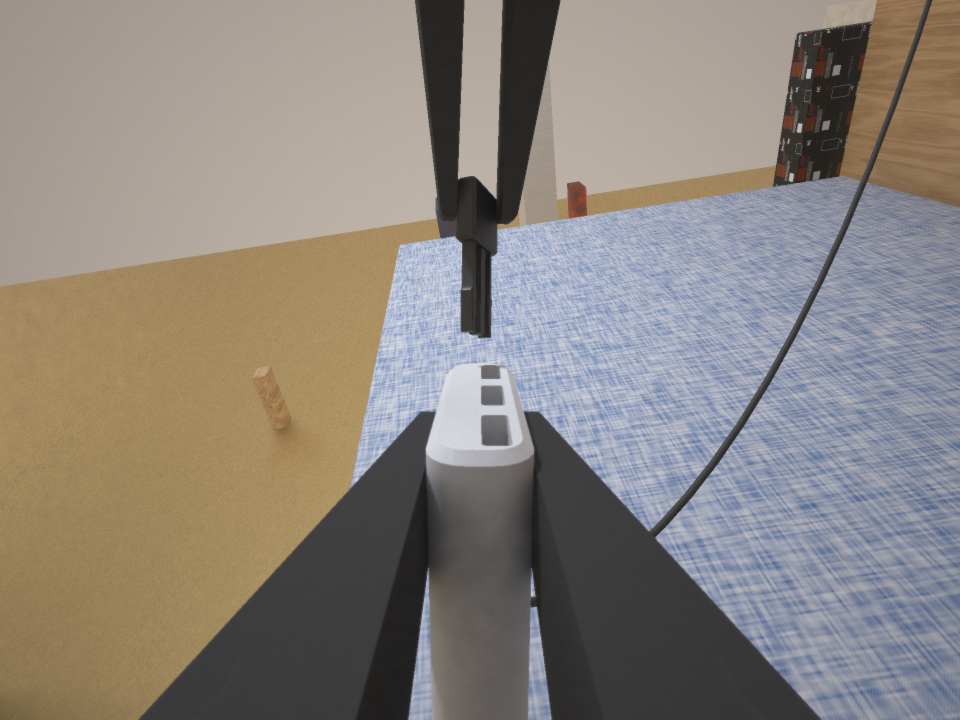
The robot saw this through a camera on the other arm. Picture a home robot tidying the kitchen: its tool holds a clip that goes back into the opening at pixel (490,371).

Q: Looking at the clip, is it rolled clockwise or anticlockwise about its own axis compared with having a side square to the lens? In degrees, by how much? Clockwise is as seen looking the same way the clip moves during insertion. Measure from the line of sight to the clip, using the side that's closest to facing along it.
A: 23° clockwise
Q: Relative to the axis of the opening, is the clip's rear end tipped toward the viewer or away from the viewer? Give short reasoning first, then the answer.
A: If it were straight, the clip would be seen about 81° from end-on
It's seen about 99° from end-on
Its rear end leans 99 - 81 = 18° away from the viewer, so its tip points toward the viewer
Answer: away
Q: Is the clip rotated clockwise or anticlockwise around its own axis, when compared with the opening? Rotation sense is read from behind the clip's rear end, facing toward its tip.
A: clockwise
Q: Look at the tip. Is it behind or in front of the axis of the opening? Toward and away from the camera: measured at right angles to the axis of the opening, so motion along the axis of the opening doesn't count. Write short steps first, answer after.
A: Tip at (476, 334), opening at (490, 371)
Gap along the axis ≈ 8.6 mm
Pushed straight in, it lands at (476, 361)
Its miss has a component of 10.6 px away from the viewer
Scale that way ≈ 0.68 px/mm
Offset = 10.6 / 0.68 = 15.6 mm
Answer: behind
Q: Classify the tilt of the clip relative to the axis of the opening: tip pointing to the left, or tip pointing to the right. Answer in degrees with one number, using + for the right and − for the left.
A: -1
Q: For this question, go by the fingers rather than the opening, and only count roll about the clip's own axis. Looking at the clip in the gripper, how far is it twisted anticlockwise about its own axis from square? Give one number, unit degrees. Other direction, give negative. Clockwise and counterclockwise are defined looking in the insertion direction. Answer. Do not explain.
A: -30
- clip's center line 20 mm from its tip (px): (477, 274)
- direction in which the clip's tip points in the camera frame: [-0.01, 0.99, -0.10]
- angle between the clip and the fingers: 15°
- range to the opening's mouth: 15.1 cm
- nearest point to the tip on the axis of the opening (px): (490, 343)
